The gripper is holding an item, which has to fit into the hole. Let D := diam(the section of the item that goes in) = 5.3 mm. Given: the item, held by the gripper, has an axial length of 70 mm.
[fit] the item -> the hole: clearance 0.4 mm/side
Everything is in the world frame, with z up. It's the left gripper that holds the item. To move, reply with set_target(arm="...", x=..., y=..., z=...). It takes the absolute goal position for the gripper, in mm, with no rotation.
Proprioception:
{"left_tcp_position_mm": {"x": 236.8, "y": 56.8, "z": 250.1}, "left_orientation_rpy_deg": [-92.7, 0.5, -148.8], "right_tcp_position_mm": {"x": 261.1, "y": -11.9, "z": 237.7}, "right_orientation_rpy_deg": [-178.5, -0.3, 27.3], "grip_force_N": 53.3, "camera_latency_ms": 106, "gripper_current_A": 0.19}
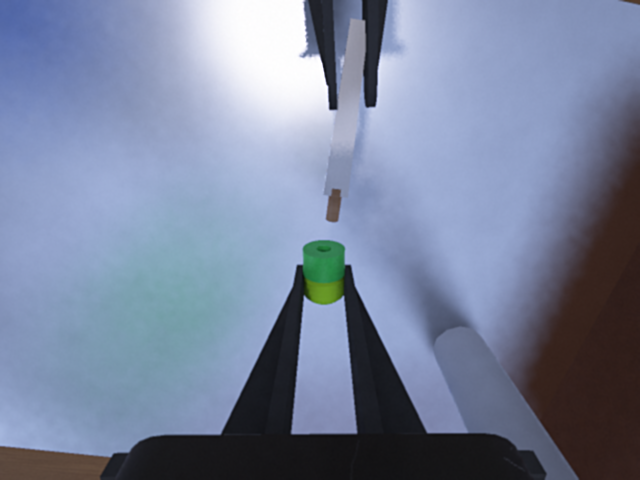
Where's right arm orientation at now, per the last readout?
[-178.5, -0.3, 27.3]

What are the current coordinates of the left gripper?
{"x": 236.8, "y": 56.8, "z": 250.1}
